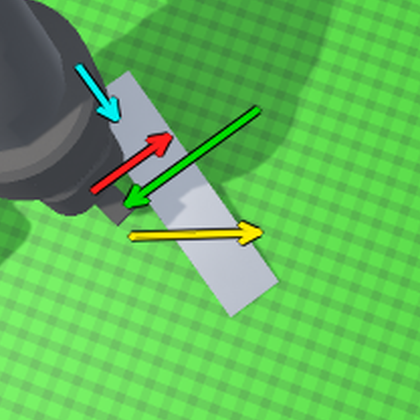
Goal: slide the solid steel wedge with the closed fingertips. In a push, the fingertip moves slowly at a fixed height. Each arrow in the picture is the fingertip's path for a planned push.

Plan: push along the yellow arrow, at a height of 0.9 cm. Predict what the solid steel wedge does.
It slides, and turns counterclockwise by about 30° (seen from above).
